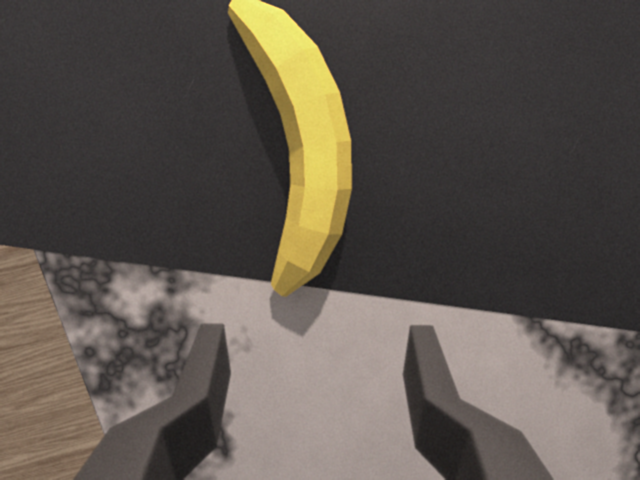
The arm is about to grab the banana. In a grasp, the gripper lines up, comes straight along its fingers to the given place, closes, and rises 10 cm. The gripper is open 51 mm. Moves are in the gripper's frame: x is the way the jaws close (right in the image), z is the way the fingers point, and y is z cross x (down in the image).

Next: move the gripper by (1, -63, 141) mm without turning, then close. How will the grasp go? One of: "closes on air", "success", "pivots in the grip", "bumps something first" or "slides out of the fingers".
closes on air

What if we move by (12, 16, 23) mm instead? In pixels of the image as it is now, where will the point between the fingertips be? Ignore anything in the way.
(352, 333)

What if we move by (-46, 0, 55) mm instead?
(196, 239)

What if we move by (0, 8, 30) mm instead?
(317, 300)

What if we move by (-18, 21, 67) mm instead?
(276, 264)

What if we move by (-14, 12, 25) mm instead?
(277, 319)

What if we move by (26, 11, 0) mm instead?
(402, 376)

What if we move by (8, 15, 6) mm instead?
(341, 369)
